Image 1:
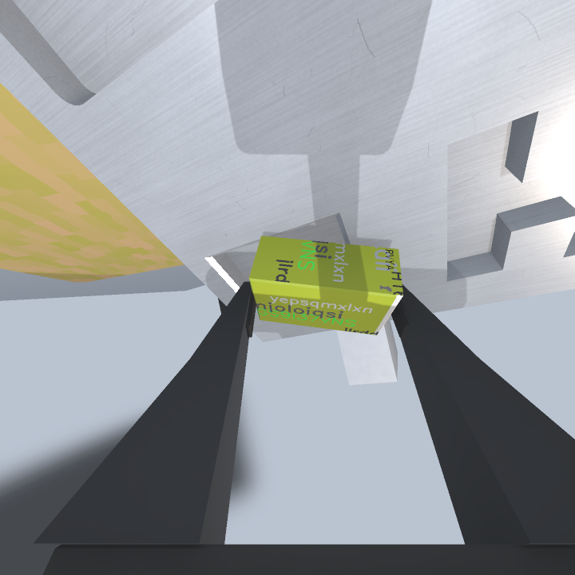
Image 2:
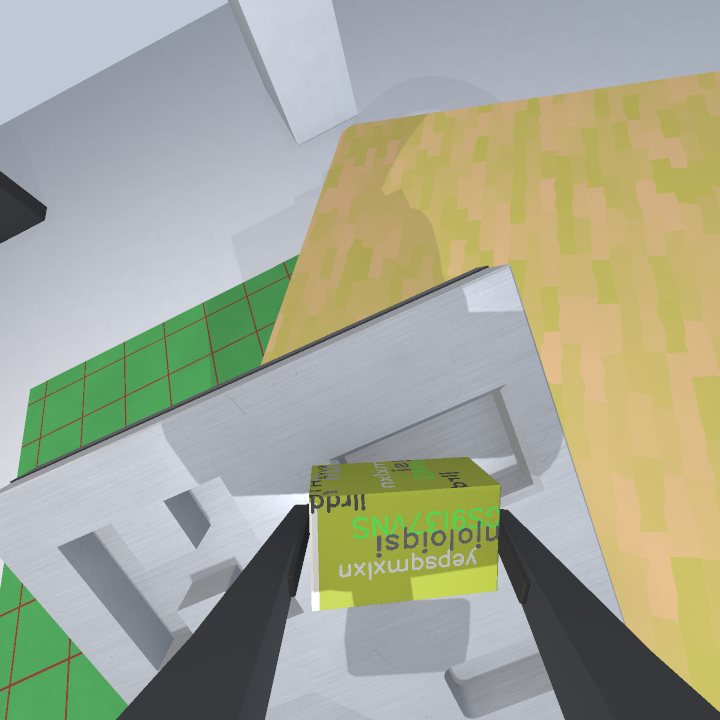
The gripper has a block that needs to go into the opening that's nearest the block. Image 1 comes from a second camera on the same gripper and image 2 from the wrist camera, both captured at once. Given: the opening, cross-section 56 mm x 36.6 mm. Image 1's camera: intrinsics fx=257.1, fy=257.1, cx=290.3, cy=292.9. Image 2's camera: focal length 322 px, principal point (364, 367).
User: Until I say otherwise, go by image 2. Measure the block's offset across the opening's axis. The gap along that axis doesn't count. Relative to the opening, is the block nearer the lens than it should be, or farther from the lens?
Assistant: Farther
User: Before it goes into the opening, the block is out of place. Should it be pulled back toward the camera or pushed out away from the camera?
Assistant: Pulled back
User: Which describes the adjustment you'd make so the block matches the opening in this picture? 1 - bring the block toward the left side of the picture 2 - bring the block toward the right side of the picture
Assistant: 2
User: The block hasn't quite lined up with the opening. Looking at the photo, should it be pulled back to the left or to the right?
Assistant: It should be pulled back to the right.
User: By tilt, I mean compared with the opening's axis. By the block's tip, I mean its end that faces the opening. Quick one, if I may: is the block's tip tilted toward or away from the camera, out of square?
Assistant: Away
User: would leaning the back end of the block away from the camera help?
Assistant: yes
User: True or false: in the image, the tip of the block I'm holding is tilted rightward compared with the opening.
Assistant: False
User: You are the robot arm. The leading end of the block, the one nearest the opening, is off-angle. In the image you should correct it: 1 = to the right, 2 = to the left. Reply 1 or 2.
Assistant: 1
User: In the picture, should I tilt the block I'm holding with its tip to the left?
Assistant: No
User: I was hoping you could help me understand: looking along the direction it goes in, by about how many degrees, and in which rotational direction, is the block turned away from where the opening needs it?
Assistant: 24° clockwise
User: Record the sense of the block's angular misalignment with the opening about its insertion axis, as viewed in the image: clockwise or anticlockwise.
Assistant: clockwise
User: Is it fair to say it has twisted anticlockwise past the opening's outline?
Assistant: No
